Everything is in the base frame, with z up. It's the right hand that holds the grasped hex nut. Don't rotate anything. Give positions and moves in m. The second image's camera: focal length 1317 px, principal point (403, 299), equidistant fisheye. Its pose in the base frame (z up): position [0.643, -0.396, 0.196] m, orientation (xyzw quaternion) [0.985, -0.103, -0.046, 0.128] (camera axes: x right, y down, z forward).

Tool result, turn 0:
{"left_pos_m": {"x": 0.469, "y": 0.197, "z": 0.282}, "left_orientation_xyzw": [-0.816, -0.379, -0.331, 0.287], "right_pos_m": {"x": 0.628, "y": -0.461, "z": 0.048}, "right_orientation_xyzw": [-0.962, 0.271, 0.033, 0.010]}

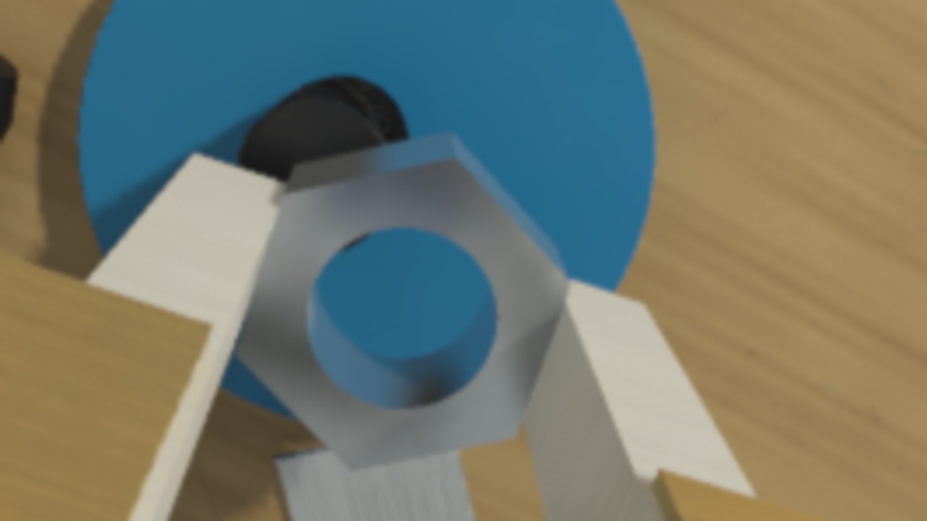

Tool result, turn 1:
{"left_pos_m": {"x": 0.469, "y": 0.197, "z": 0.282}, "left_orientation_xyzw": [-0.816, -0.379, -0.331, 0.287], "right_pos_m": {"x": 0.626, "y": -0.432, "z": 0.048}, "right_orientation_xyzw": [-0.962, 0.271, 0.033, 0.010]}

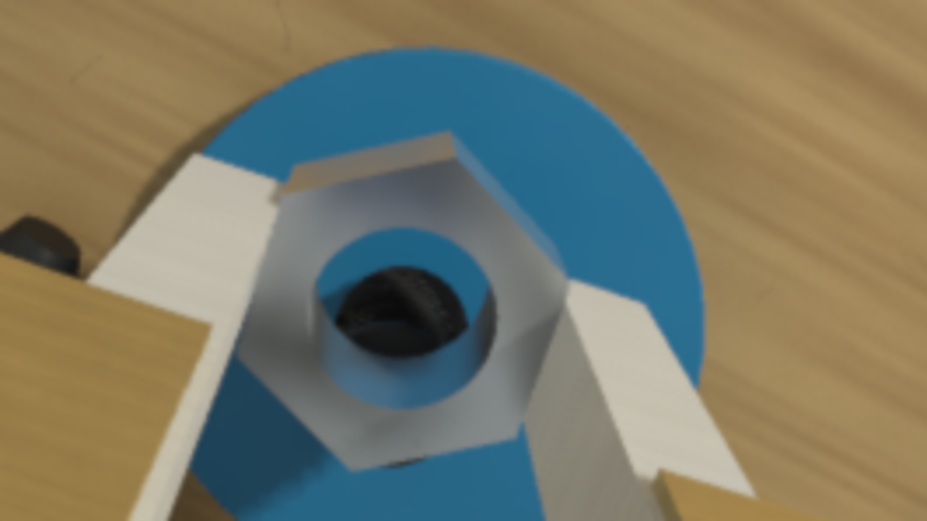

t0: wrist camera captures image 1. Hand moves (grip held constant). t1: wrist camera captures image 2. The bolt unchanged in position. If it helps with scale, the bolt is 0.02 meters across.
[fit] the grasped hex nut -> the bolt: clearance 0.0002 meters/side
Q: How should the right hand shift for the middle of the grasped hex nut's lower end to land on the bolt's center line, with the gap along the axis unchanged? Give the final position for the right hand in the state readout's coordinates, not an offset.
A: {"x": 0.620, "y": -0.448, "z": 0.048}
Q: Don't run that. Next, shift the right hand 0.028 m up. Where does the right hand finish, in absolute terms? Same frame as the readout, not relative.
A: {"x": 0.626, "y": -0.432, "z": 0.076}
